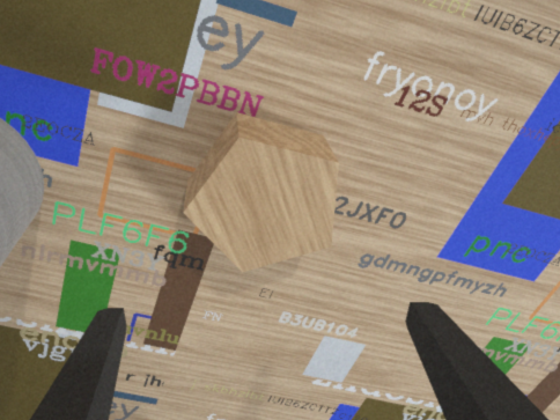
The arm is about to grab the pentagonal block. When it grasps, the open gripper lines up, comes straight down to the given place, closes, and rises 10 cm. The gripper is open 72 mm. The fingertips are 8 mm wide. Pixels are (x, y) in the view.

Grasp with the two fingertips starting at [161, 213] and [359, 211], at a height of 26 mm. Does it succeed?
No
